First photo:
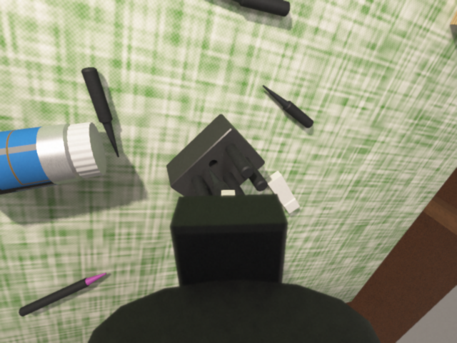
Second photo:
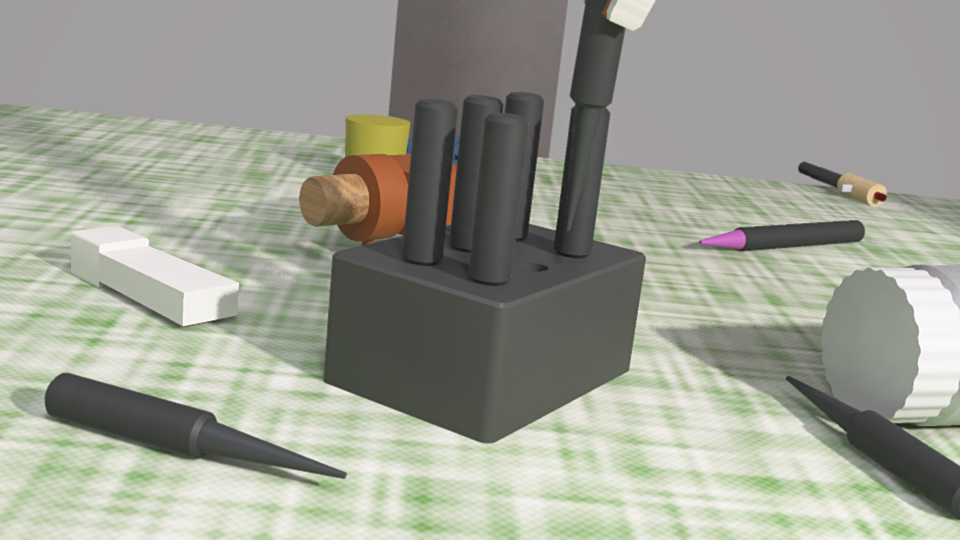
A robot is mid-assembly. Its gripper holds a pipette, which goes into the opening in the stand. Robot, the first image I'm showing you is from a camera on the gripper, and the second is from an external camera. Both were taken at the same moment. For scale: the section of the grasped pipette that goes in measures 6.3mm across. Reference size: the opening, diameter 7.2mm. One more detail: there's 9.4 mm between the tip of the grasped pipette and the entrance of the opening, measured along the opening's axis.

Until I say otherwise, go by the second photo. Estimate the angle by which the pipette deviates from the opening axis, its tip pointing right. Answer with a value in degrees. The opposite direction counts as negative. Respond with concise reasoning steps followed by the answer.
Tip at [567, 230]
30 mm back along its center line: [590, 99]
If it were straight, that would be at [584, 95]
The difference has a component of 6.0 px right
At about 4.7 px/mm, that's 6.0 / 4.7 = 1.3 mm
Its tail end leans asin(1.3 / 30) = 2° that way, so its tip points left
Answer: -2
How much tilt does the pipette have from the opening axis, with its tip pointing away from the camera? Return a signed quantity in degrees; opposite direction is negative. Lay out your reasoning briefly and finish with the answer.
If it were straight, the pipette would be seen about 77° from end-on
It's seen about 69° from end-on
Its tail end leans 77 - 69 = 8° toward the camera, so its tip points away from the camera
Answer: 8
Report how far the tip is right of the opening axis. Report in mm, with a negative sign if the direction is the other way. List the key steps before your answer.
Tip at [567, 230], opening at [532, 266]
Gap along the axis ≈ 9.4 mm
Pushed straight in, it lands at [561, 270]
Its miss has a component of 29.4 px right
Scale that way ≈ 4.46 px/mm
Offset = 29.4 / 4.46 = 6.6 mm
Answer: 6.6
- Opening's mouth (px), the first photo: [213, 163]
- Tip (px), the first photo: [208, 168]
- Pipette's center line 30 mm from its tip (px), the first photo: [220, 188]
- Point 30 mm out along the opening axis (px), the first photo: [225, 186]
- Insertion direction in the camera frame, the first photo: [-0.31, -0.53, 0.79]
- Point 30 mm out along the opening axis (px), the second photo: [549, 134]
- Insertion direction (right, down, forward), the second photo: [-0.11, 0.96, 0.27]
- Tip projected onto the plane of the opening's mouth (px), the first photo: [205, 162]
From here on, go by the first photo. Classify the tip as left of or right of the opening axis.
Left
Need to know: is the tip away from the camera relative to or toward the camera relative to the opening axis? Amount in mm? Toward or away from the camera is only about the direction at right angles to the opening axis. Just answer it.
Toward, 4.6 mm
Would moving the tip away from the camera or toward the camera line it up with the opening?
Away
